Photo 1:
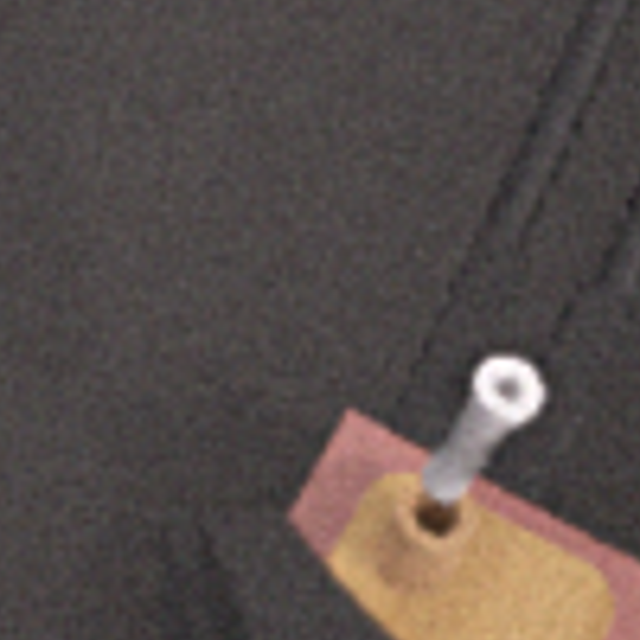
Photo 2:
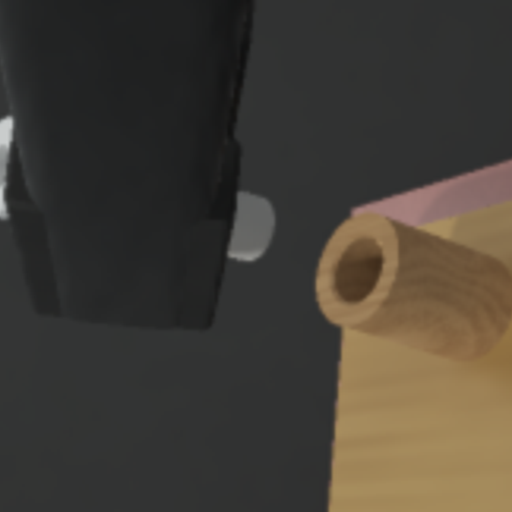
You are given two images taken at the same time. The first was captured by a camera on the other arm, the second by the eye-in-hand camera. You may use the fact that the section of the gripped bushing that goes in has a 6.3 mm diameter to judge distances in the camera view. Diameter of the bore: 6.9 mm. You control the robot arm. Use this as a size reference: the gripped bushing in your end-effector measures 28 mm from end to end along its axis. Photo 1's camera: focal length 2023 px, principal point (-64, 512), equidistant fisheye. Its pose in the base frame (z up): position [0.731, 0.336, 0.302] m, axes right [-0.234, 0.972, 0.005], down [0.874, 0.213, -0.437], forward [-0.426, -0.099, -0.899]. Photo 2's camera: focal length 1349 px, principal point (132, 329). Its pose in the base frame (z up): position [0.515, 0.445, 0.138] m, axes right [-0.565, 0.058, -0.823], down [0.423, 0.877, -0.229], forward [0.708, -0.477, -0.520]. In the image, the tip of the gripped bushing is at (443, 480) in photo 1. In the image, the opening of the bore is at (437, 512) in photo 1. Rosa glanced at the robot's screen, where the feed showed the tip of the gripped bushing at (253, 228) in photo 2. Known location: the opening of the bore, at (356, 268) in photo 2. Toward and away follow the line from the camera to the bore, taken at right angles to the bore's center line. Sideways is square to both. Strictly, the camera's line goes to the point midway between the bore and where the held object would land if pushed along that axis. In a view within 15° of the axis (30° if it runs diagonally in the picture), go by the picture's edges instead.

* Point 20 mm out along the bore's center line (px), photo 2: (195, 214)
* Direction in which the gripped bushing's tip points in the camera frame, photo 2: [0.83, 0.15, 0.54]
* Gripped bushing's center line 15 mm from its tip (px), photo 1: (477, 432)
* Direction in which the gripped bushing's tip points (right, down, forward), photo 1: [-0.07, 0.40, 0.91]
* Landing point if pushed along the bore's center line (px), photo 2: (345, 260)

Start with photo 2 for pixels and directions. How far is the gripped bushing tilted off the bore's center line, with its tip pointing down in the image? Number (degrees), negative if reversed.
-4.2
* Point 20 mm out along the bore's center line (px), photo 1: (470, 446)
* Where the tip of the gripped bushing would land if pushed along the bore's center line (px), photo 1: (424, 518)
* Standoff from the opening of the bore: 0.0119 m

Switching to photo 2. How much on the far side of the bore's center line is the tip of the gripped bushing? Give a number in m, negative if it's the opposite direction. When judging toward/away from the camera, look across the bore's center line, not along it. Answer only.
0.0021
